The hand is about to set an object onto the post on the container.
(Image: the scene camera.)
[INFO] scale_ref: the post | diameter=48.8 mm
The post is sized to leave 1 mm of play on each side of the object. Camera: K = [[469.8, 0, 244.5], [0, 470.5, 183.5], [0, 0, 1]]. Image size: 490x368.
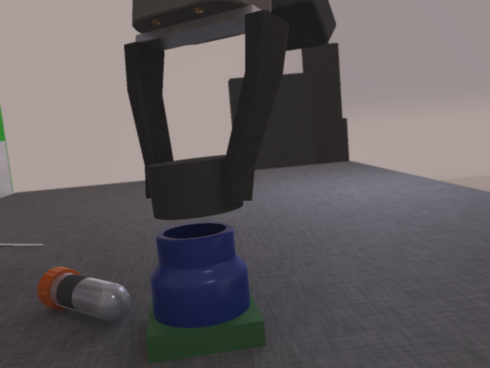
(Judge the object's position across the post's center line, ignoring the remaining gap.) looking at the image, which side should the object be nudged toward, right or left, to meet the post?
left
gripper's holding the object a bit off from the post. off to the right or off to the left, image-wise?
to the right
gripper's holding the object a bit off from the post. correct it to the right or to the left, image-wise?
to the left
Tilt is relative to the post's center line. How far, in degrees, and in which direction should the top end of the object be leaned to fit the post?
2° to the right
